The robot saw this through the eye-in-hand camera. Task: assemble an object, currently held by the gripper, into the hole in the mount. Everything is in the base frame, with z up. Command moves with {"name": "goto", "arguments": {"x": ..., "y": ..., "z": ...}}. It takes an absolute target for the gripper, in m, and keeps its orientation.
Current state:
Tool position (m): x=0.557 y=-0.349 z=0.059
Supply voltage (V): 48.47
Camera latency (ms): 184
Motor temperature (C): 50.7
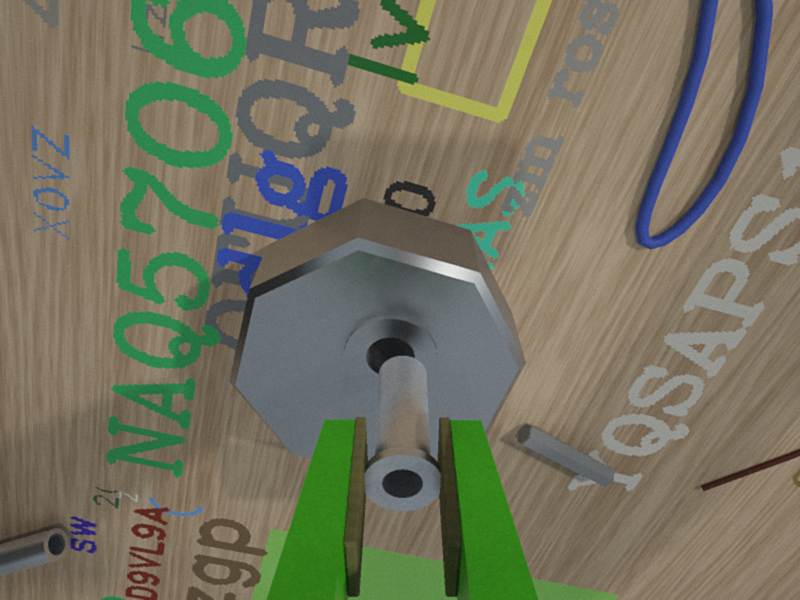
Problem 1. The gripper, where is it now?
x=0.557 y=-0.349 z=0.059
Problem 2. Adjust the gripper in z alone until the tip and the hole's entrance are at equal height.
{"name": "goto", "arguments": {"x": 0.557, "y": -0.349, "z": 0.050}}
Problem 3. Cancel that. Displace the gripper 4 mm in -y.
{"name": "goto", "arguments": {"x": 0.557, "y": -0.353, "z": 0.059}}
